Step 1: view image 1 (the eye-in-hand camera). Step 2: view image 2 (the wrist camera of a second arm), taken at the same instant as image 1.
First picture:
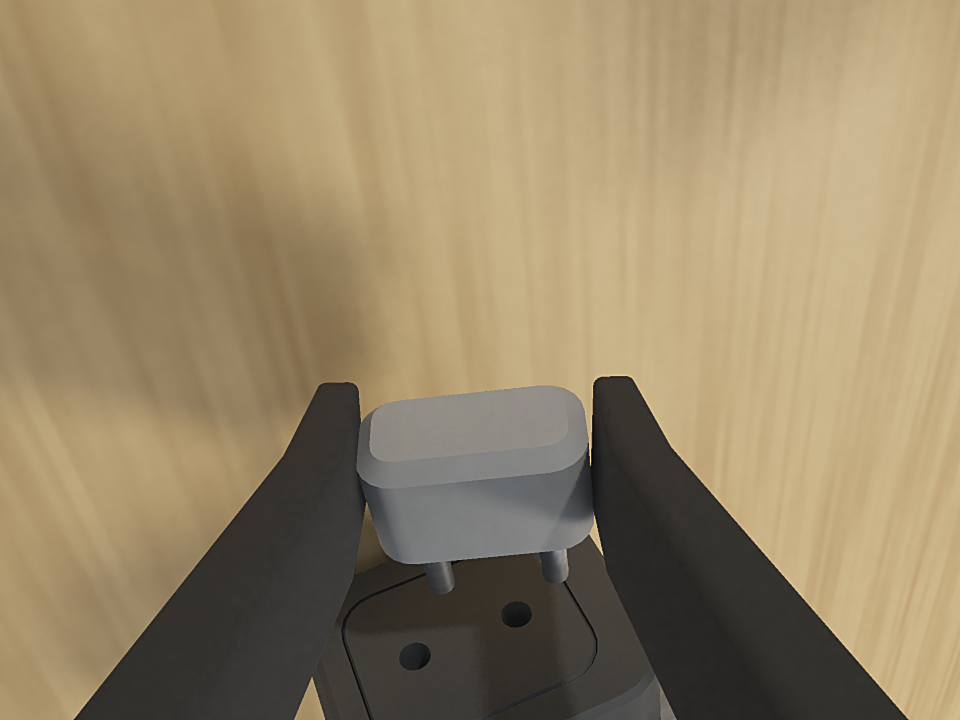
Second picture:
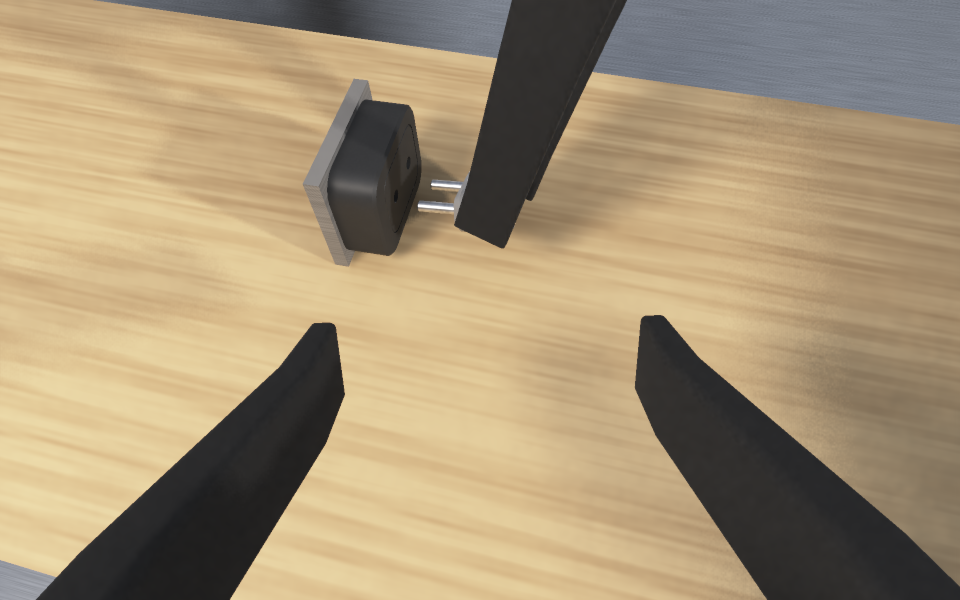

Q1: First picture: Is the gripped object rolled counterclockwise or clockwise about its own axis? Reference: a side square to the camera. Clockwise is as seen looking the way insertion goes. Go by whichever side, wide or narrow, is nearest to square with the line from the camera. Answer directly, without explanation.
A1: clockwise

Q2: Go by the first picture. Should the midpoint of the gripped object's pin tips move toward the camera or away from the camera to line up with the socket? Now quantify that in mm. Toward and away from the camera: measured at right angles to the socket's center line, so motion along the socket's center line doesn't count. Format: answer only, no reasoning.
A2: toward, 0.6 mm

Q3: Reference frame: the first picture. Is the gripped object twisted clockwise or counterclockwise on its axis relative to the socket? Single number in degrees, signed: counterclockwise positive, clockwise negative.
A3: -21

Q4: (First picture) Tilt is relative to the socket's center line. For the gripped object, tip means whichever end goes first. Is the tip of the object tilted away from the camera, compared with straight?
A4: Yes

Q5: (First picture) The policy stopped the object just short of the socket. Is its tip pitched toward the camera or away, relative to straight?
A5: Its tip is pitched away from the camera.

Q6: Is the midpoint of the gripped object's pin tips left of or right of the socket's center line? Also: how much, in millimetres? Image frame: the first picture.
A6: right, 7.4 mm

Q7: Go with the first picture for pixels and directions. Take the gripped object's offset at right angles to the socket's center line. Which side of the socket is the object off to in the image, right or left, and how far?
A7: Right, 7.4 mm

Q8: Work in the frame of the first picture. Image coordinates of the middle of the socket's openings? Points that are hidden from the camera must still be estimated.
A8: (466, 635)

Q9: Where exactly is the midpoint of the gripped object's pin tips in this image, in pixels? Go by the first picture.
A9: (498, 579)

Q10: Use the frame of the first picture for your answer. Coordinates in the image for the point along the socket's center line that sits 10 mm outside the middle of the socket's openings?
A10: (457, 599)

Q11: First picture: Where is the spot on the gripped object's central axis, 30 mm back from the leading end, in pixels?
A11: (475, 463)

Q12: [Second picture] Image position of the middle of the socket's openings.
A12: (402, 179)

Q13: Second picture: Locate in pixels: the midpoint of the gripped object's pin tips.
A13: (425, 194)

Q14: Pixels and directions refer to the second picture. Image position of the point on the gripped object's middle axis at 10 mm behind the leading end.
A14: (448, 196)

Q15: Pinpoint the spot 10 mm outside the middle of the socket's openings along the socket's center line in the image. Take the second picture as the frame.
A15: (425, 182)

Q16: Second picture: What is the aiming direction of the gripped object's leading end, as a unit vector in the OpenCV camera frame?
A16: [-0.98, -0.11, 0.17]

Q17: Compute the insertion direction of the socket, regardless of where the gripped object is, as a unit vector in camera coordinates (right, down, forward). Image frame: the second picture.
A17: [-0.98, -0.16, 0.13]

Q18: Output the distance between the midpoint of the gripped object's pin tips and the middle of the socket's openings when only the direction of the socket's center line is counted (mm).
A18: 12.0 mm

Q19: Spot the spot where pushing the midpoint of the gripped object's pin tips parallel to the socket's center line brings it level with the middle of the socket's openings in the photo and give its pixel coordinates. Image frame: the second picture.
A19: (397, 190)

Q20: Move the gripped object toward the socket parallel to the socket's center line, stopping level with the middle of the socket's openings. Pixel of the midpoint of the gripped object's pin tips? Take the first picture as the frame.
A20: (507, 622)

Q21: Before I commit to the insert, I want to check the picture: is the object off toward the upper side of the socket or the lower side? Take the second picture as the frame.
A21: It's off toward the lower side in the picture.

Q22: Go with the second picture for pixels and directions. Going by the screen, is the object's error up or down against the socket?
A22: The error is down on the screen.
